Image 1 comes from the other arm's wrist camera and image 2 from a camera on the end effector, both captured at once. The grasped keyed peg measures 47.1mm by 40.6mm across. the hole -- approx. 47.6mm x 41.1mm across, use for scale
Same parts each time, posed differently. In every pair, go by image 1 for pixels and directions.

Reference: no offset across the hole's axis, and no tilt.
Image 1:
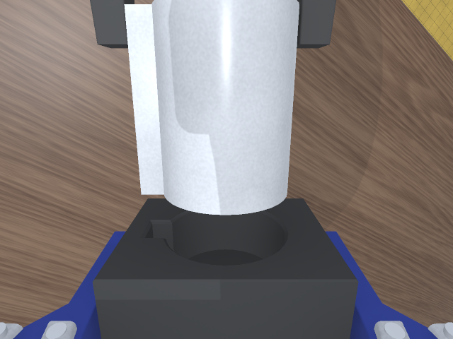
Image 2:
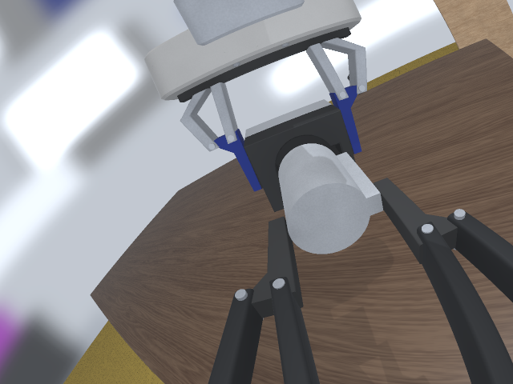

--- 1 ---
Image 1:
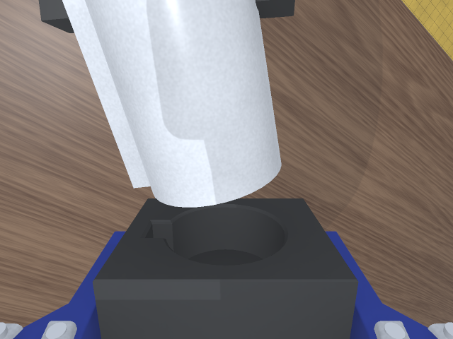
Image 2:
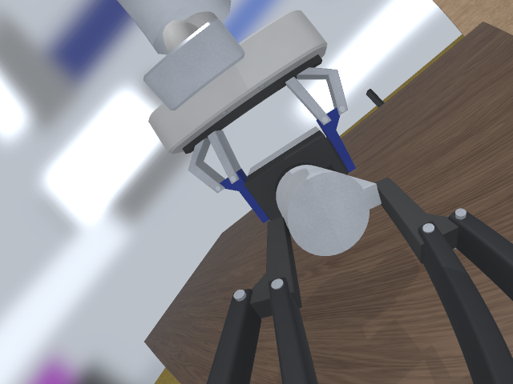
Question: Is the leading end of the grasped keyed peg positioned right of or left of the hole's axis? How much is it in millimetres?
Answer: left, 3.0 mm
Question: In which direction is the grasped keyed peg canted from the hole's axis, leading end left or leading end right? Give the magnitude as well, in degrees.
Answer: right, 12°
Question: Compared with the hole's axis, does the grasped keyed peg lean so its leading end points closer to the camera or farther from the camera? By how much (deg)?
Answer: farther, 7°
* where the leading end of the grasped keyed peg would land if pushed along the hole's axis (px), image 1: (216, 234)
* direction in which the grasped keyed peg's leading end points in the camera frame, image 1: [0.21, 0.90, 0.39]

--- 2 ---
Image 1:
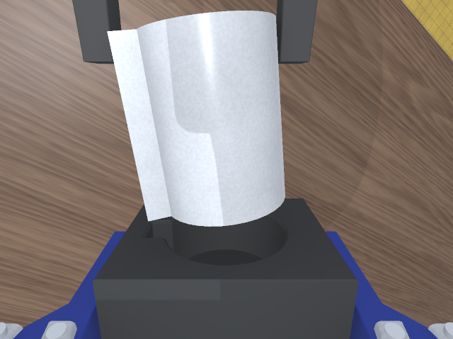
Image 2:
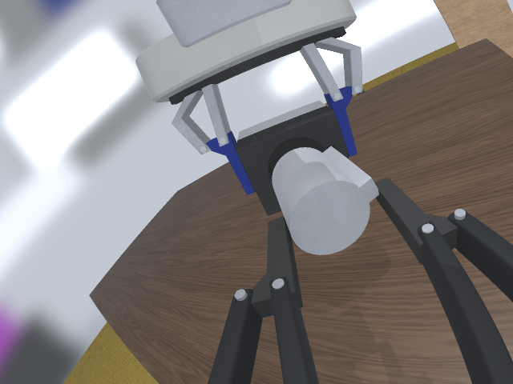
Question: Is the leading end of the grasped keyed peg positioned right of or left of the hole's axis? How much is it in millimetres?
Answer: right, 0.1 mm
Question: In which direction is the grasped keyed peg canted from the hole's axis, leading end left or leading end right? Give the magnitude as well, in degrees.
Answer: right, 6°
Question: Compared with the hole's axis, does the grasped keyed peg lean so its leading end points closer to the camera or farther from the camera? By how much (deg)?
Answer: farther, 1°
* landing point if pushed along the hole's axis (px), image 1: (225, 225)
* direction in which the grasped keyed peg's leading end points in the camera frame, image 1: [0.11, 0.94, 0.31]

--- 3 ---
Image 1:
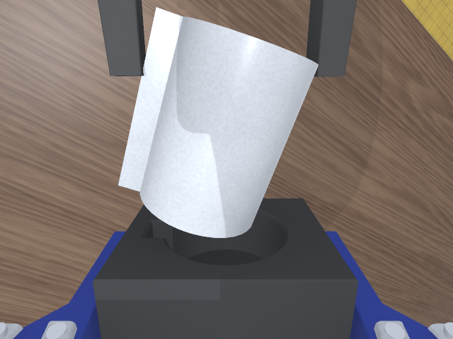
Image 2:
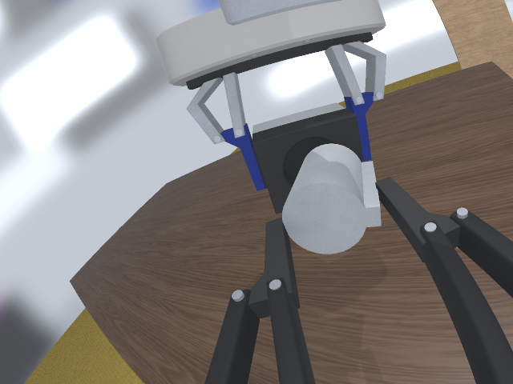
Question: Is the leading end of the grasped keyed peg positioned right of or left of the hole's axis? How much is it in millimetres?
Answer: left, 9.3 mm
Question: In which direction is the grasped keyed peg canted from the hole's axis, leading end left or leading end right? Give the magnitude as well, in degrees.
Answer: left, 18°
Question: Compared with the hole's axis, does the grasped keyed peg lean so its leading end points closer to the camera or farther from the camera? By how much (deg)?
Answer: farther, 5°
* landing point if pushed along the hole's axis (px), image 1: (199, 224)
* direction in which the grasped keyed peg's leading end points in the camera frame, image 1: [-0.31, 0.89, 0.34]
